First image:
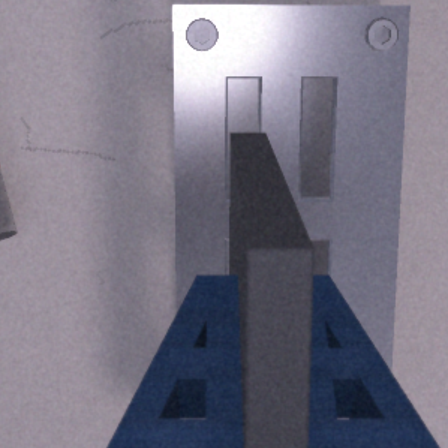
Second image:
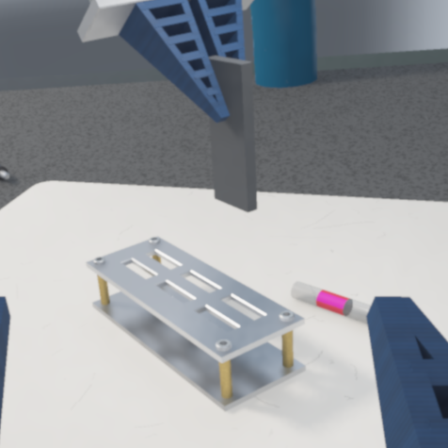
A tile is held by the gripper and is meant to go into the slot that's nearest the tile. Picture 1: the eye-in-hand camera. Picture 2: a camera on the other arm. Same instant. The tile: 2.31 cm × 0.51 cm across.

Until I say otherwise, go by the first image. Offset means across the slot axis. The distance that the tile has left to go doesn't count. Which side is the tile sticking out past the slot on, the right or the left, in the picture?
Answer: left

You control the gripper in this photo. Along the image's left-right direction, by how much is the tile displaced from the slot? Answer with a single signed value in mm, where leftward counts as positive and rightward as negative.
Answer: +1.8 mm

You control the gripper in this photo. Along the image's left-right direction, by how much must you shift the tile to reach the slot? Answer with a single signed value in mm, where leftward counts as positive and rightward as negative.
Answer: -1.8 mm

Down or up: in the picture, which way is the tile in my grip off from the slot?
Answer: down
